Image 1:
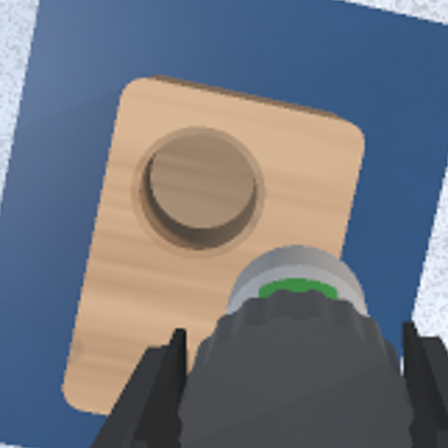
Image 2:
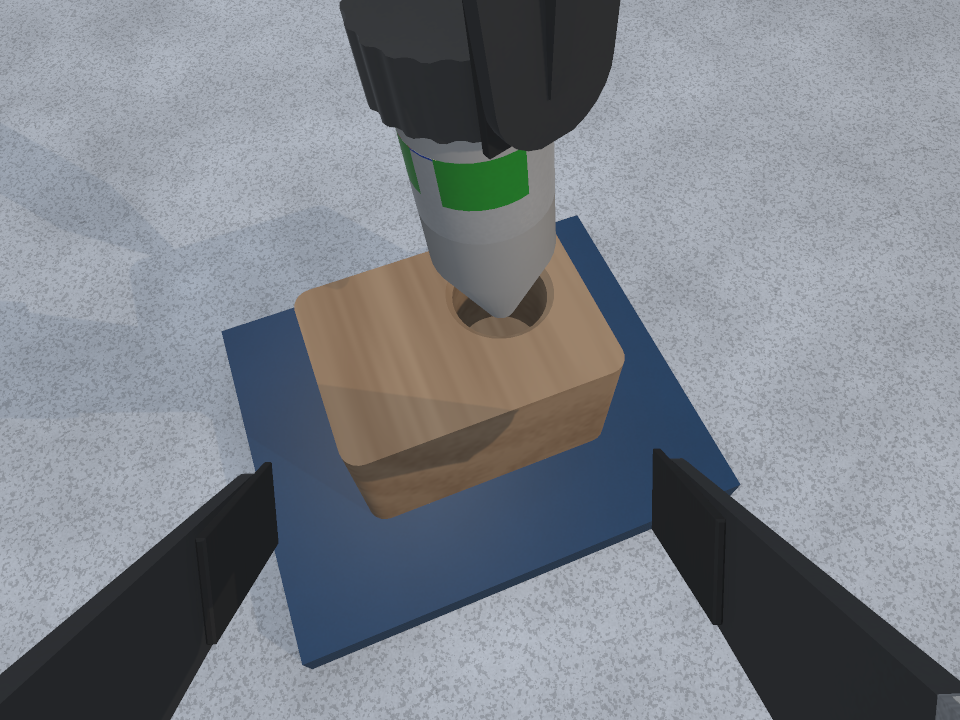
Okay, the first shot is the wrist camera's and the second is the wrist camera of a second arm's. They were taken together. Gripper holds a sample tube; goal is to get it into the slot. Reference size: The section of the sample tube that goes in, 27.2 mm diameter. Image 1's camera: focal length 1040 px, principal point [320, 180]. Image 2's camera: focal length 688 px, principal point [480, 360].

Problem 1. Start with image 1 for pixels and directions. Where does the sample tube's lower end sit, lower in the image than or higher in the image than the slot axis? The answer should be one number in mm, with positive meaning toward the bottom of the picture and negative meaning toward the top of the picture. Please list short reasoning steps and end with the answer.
Leading end at [297, 279], slot at [198, 193]
Gap along the axis ≈ 32.6 mm
Pushed straight in, it lands at [289, 251]
Its miss has a component of 59.6 px toward the bottom of the picture
Scale that way ≈ 3.96 px/mm
Offset = 59.6 / 3.96 = 15.1 mm
=> +15.1
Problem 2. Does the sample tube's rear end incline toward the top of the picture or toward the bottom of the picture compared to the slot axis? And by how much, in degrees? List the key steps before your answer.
Leading end at [297, 279]
50 mm back along its center line: [296, 356]
If it were straight, that would be at [314, 339]
The difference has a component of 16.4 px toward the bottom of the picture
At about 5.64 px/mm, that's 16.4 / 5.64 = 2.9 mm
Its rear end leans asin(2.9 / 50) = 3° that way, so its leading end points toward the top of the picture
=> Down, 3°
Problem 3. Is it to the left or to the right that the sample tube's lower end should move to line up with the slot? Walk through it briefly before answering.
Leading end at [297, 279], slot at [198, 193]
Gap along the axis ≈ 32.6 mm
Pushed straight in, it lands at [289, 251]
Its miss has a component of 90.3 px to the right
Scale that way ≈ 4.02 px/mm
Offset = 90.3 / 4.02 = 22.5 mm
=> Left
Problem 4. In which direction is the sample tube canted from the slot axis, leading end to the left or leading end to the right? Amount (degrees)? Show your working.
Leading end at [297, 279]
50 mm back along its center line: [296, 356]
If it were straight, that would be at [314, 339]
The difference has a component of 17.7 px to the left
At about 5.78 px/mm, that's 17.7 / 5.78 = 3.1 mm
Its rear end leans asin(3.1 / 50) = 4° that way, so its leading end points to the right
=> Right, 4°
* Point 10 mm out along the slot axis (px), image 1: [197, 198]
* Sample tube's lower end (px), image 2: [501, 306]
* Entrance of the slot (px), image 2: [499, 292]
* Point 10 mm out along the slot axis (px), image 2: [499, 272]
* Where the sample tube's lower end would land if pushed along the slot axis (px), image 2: [501, 370]
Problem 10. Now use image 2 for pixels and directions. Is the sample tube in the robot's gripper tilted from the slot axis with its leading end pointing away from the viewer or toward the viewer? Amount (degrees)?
Toward, 1°
